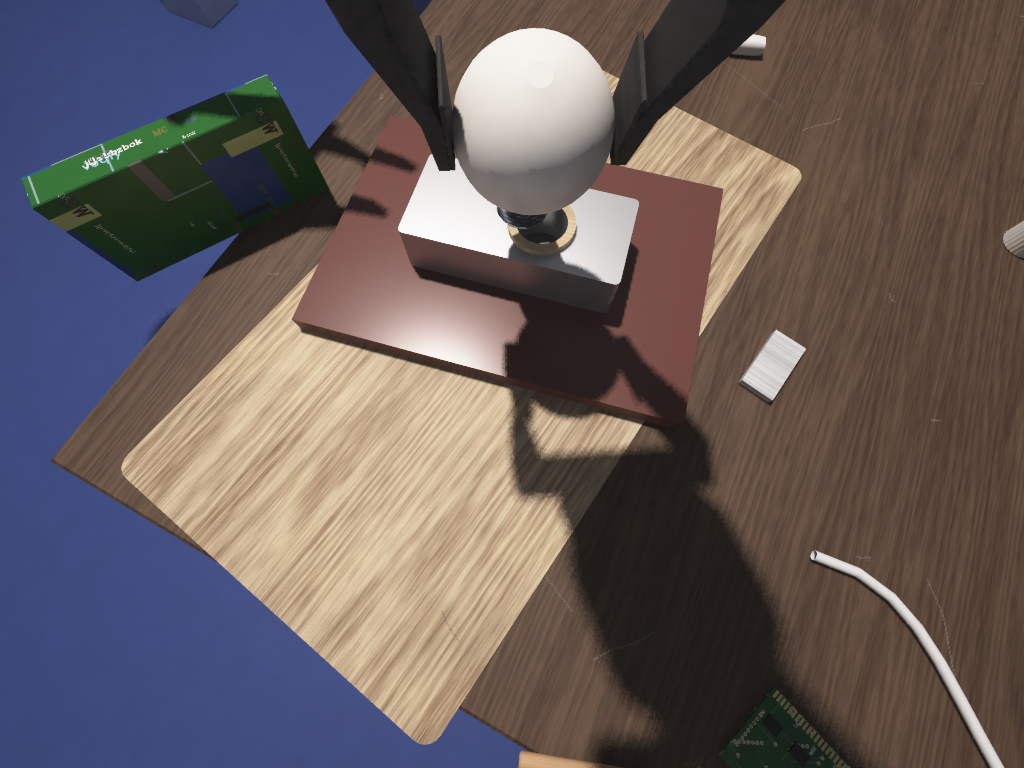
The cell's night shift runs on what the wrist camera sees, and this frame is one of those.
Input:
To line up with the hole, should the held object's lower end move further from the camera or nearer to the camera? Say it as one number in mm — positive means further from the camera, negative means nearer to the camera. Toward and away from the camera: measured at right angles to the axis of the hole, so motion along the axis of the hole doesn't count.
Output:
9.0
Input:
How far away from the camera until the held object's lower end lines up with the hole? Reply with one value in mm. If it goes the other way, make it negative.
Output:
9.0
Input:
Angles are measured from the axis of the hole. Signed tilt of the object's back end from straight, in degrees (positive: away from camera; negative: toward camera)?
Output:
-17°
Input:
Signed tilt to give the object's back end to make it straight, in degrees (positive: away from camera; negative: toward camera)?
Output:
+17°
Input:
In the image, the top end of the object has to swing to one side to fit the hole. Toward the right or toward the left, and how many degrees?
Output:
Toward the left, 3°
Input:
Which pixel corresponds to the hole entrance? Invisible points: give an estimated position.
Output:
[542, 221]
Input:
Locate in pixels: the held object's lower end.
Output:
[522, 202]
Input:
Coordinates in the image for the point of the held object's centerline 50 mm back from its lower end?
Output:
[530, 142]
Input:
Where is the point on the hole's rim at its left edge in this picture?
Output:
[516, 220]
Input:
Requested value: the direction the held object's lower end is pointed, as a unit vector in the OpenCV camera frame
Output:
[-0.04, 0.02, 1.00]
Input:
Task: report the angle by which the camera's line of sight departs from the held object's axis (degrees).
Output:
23 degrees
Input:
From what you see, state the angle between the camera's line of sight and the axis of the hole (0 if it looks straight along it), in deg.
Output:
38 degrees
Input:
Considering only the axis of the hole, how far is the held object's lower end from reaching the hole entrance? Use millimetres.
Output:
23.9 mm
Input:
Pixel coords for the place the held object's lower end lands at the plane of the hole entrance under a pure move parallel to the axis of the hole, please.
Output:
[521, 235]
